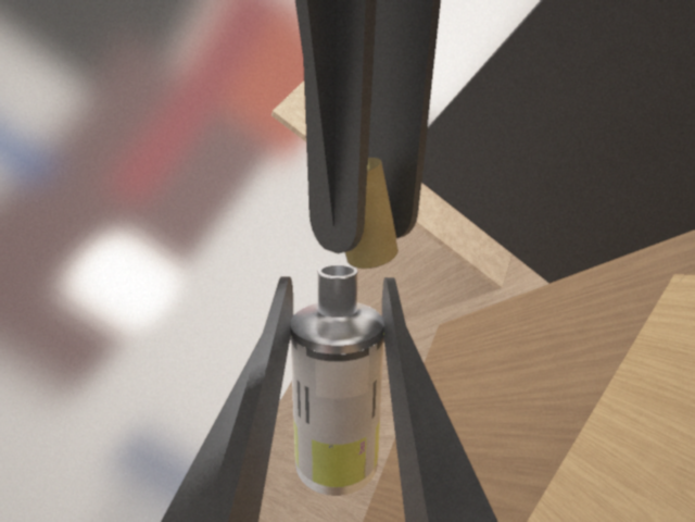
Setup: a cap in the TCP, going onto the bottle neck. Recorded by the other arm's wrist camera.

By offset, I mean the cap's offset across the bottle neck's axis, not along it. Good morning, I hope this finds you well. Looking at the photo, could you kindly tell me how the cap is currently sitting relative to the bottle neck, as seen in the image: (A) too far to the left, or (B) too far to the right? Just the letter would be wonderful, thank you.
B
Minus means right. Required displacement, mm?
11.4 mm
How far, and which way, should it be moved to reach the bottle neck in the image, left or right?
11.4 mm left
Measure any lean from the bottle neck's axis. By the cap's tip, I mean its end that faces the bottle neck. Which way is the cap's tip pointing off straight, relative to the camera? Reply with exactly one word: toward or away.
away
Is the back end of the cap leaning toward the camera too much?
Yes
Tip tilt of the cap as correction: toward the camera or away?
As correction, the tip should be tilted 11.3° toward the camera.
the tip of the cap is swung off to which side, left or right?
right
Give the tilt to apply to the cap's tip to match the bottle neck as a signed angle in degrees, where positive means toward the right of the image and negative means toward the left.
-13.6°
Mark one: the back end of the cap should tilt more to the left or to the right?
right
